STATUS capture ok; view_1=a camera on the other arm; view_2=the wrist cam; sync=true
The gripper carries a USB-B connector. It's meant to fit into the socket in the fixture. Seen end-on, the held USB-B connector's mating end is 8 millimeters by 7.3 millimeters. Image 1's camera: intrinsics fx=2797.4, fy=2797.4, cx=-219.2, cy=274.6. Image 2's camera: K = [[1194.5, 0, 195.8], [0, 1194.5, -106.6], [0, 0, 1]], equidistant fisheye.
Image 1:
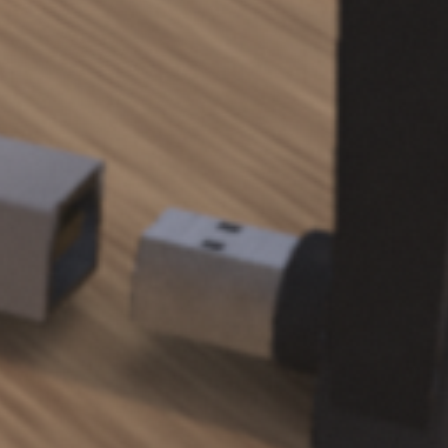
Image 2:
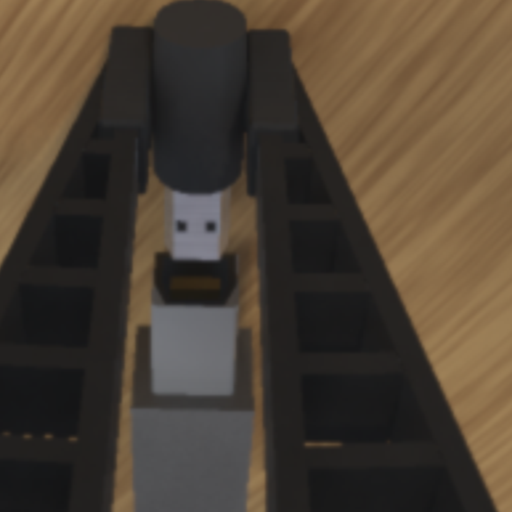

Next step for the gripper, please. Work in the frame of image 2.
It's lined up and straight, so slide it straight in.
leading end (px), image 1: x=150, y=261
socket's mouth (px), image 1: x=75, y=240
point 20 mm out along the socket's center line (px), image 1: x=312, y=298
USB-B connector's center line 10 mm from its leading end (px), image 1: x=269, y=290
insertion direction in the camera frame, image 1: [-0.88, -0.23, 0.43]
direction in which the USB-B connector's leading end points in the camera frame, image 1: [-0.88, -0.23, 0.43]
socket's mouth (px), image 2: x=195, y=278
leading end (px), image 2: x=196, y=241
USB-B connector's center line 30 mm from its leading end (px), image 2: x=200, y=42
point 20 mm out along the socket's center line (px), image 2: x=197, y=159
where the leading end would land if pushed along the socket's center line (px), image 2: x=195, y=278
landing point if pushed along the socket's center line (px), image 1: x=74, y=242
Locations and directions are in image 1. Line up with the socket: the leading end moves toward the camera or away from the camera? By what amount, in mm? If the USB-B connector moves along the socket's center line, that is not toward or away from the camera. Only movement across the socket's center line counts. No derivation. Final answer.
toward, 0.1 mm
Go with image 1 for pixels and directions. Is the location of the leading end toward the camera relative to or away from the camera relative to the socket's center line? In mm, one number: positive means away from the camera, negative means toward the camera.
0.1
